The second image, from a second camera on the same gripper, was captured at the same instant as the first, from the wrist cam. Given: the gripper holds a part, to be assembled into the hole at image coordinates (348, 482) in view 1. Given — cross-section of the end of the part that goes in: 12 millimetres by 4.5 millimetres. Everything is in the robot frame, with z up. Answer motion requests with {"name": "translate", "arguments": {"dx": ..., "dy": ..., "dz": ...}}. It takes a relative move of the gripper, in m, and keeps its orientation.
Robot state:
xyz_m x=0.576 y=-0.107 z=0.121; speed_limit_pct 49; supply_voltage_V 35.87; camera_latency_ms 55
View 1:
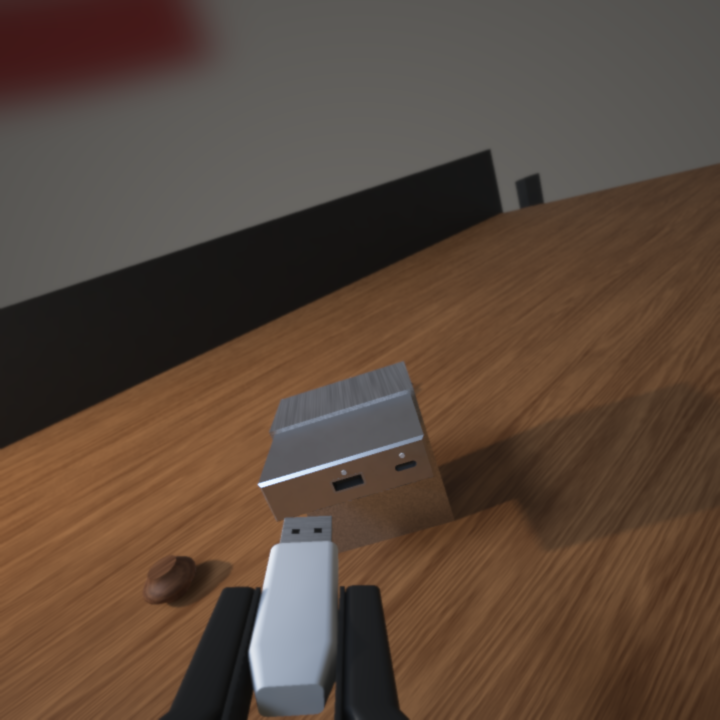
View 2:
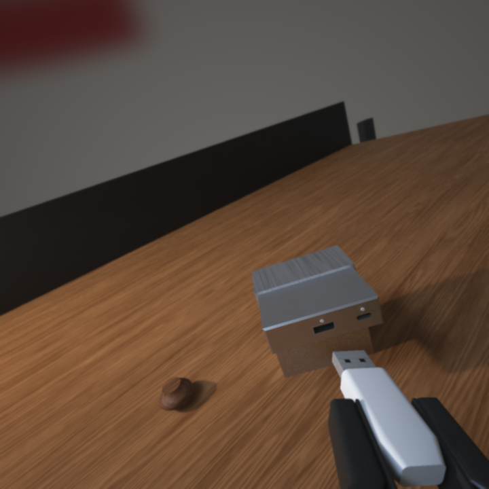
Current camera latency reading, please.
55 ms

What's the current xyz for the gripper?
x=0.576 y=-0.107 z=0.121

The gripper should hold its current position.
{"name": "translate", "arguments": {"dx": 0.000, "dy": 0.000, "dz": 0.000}}
